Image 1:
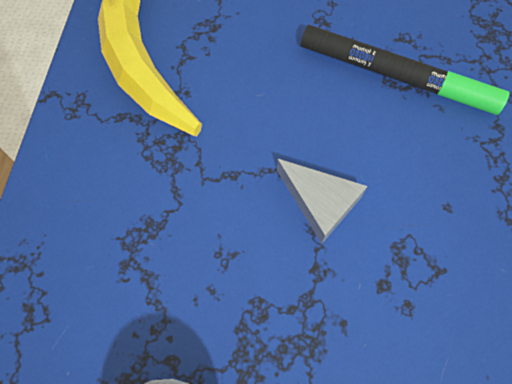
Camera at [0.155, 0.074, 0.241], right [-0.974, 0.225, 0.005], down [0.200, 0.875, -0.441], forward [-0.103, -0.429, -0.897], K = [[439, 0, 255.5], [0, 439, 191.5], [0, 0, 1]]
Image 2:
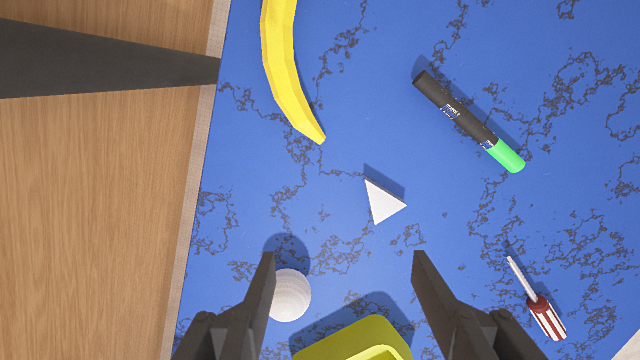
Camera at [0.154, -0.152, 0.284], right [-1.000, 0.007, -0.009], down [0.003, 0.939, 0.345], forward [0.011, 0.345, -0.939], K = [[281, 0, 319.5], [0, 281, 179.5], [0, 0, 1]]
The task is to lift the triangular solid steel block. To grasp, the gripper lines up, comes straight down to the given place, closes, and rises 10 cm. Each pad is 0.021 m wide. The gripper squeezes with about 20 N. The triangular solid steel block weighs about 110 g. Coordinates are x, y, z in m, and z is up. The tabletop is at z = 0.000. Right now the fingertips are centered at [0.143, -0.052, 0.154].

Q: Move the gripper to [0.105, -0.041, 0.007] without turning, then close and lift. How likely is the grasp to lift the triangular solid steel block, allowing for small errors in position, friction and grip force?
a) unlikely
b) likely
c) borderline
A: b

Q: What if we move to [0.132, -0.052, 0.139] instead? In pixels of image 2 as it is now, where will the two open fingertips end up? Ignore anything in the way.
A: [295, 251] and [421, 250]

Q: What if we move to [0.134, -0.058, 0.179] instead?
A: [285, 292] and [448, 290]

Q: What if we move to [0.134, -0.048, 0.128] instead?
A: [295, 247] and [412, 246]

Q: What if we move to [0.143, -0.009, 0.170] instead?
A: [275, 350] and [412, 349]

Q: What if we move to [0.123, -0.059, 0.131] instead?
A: [312, 235] and [434, 234]

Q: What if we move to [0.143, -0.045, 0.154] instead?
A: [276, 278] and [410, 277]

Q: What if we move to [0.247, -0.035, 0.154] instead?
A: [98, 292] and [227, 291]

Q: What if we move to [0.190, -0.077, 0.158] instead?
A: [178, 233] and [326, 231]
